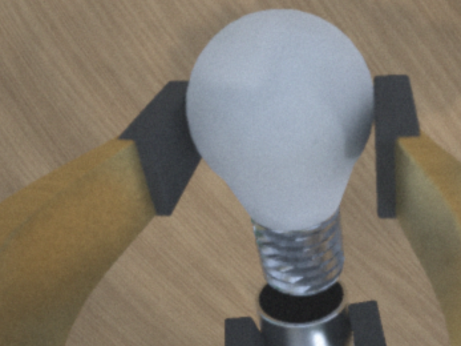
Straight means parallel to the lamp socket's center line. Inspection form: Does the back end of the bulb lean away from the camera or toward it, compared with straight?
The back end leans 9° toward the camera.
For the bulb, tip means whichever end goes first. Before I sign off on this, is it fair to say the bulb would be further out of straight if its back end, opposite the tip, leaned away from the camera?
No
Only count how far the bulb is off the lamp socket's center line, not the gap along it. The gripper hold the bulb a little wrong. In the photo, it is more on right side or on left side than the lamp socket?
Right side
